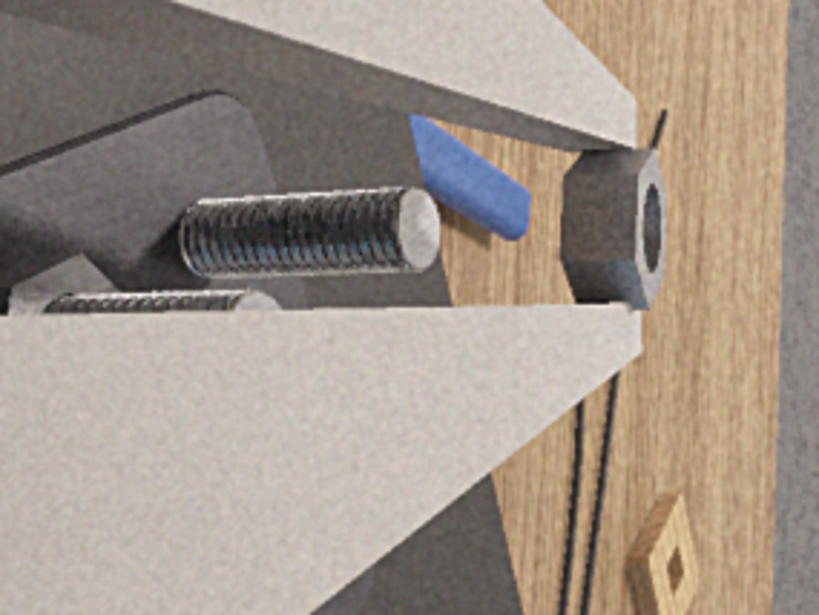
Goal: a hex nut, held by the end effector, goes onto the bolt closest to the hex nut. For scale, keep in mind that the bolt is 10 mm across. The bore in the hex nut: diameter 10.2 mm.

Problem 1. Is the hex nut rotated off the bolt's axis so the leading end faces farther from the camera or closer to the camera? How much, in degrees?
9 degrees closer
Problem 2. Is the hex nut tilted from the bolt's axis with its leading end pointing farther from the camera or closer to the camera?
Closer
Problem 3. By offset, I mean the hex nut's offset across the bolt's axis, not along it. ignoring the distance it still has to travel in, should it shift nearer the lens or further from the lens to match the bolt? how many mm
nearer the lens, 4.3 mm
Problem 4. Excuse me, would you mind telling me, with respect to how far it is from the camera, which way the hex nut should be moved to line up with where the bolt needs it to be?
Nearer the camera
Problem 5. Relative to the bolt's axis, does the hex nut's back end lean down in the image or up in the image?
Down
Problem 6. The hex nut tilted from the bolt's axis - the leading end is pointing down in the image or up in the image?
Up
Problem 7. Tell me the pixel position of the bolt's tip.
(420, 228)
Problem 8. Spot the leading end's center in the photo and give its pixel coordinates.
(579, 228)
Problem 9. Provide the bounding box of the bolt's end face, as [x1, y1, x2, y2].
[397, 187, 441, 270]
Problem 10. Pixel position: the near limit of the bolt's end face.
(397, 229)
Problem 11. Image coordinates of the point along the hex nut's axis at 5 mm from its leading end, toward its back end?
(622, 228)
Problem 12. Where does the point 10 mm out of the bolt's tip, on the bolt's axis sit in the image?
(497, 225)
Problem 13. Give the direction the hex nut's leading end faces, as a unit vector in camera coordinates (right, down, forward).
[-0.98, -0.02, 0.20]
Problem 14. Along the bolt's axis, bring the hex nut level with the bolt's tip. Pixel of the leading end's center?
(439, 234)
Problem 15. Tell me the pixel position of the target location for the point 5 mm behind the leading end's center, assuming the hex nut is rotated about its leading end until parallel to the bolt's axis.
(620, 226)
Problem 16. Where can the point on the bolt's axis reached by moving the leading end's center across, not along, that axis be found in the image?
(563, 221)
